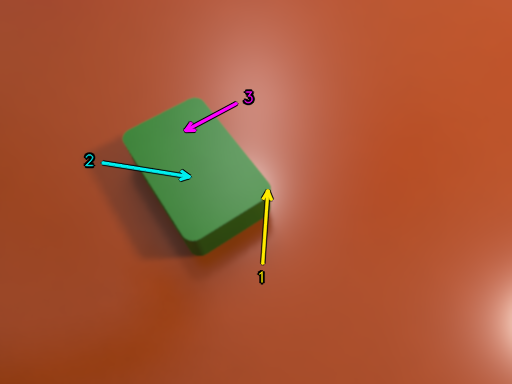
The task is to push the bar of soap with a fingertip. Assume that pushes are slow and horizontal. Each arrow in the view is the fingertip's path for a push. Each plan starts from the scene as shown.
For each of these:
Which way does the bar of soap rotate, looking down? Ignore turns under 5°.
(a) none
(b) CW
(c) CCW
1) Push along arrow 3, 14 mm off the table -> c
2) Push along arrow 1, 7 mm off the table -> c
